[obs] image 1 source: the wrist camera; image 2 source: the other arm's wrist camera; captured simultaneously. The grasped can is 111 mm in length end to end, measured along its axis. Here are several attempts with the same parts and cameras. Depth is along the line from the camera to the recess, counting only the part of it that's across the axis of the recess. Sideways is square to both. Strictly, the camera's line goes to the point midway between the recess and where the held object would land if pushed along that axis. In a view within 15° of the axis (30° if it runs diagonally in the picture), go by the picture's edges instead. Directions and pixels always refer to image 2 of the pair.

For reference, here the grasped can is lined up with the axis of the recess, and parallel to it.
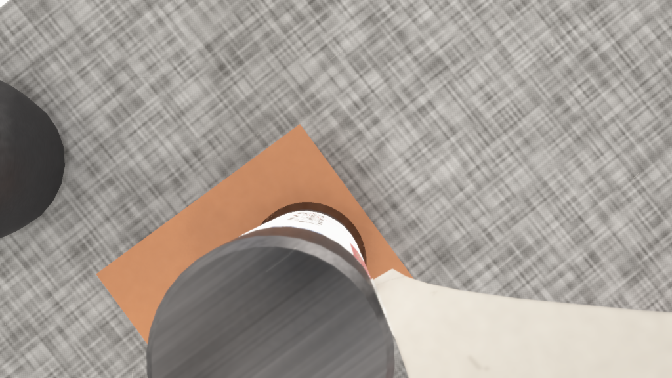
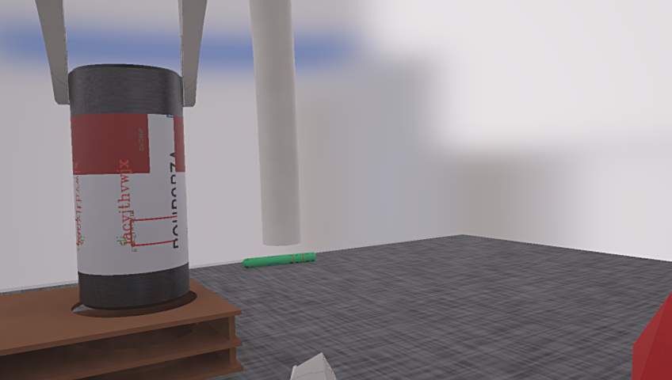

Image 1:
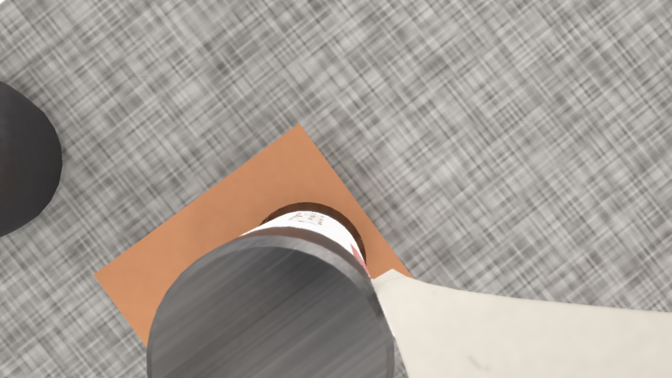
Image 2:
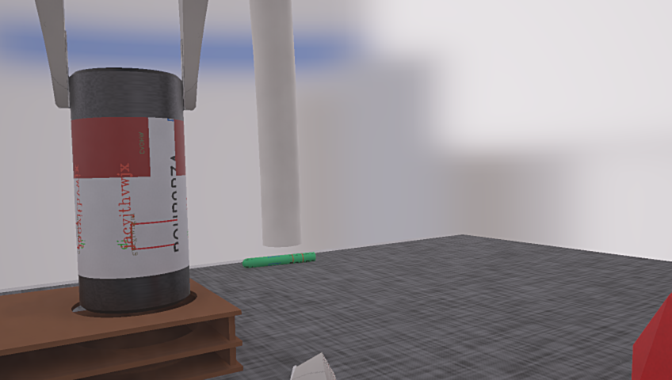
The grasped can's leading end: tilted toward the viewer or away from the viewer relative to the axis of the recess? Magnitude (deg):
0°

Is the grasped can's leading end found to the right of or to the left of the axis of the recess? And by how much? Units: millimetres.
0 mm

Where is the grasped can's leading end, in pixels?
(137, 300)

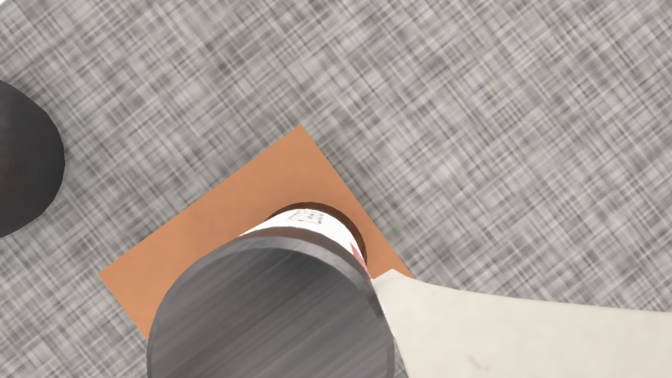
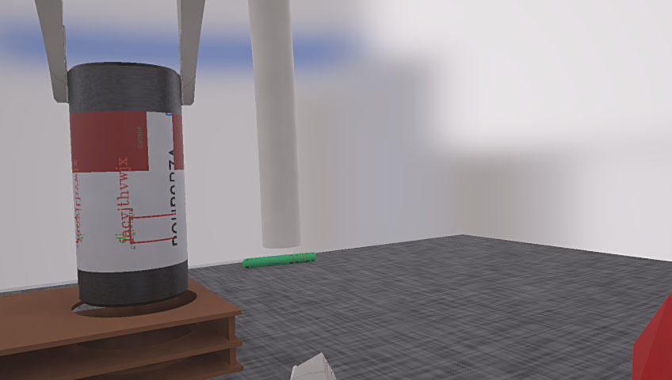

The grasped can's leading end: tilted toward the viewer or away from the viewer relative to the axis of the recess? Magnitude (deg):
0°

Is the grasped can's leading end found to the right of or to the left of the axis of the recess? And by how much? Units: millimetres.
0 mm

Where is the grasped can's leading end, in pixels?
(135, 294)

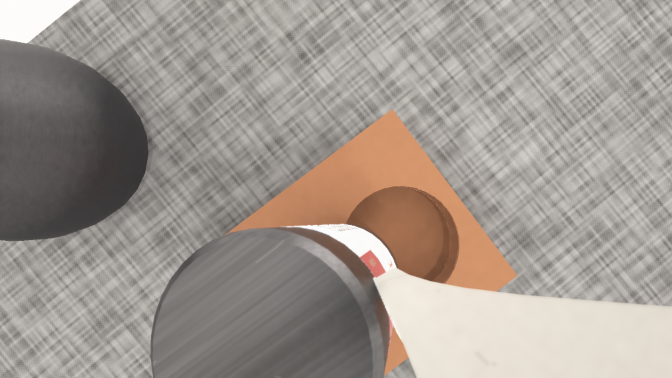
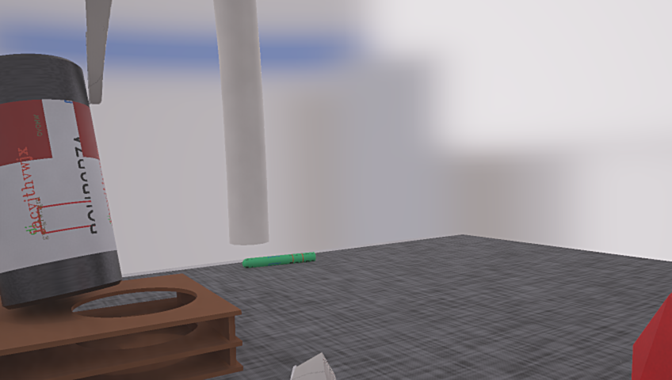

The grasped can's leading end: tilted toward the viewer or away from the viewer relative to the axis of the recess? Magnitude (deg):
10° toward

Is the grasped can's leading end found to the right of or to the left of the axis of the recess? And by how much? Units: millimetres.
31 mm left

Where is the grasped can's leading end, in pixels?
(65, 296)

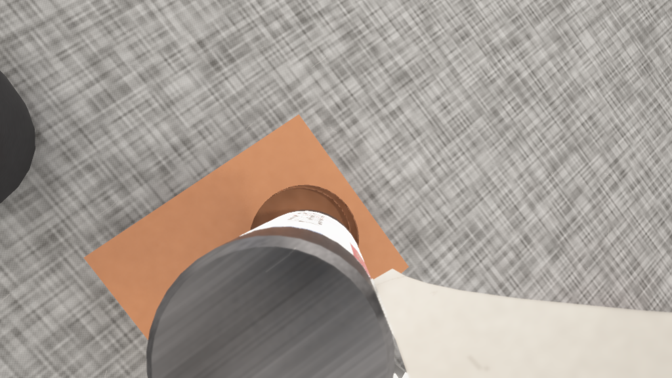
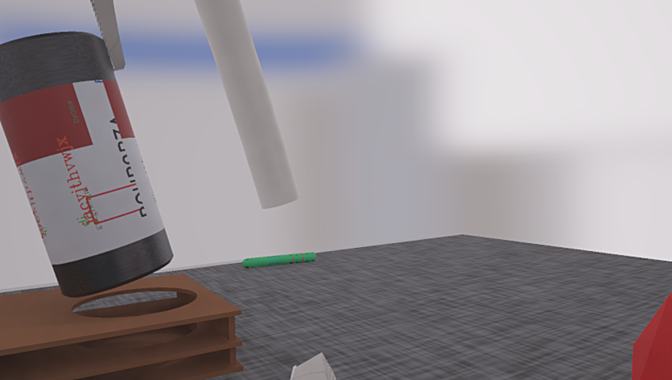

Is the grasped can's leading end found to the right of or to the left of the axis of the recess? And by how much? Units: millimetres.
7 mm left

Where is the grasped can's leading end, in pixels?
(121, 277)

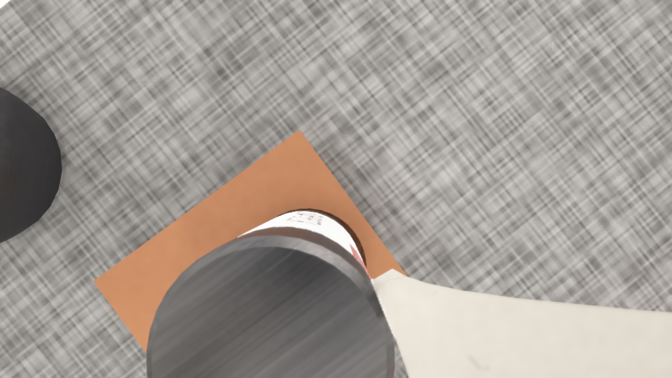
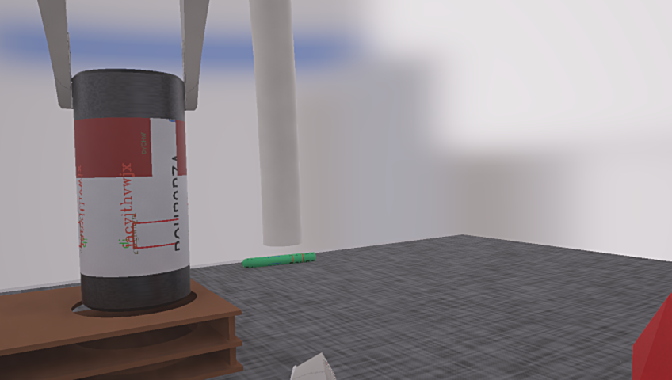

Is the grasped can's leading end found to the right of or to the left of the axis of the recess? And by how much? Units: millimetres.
1 mm right

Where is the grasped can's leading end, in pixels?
(138, 298)
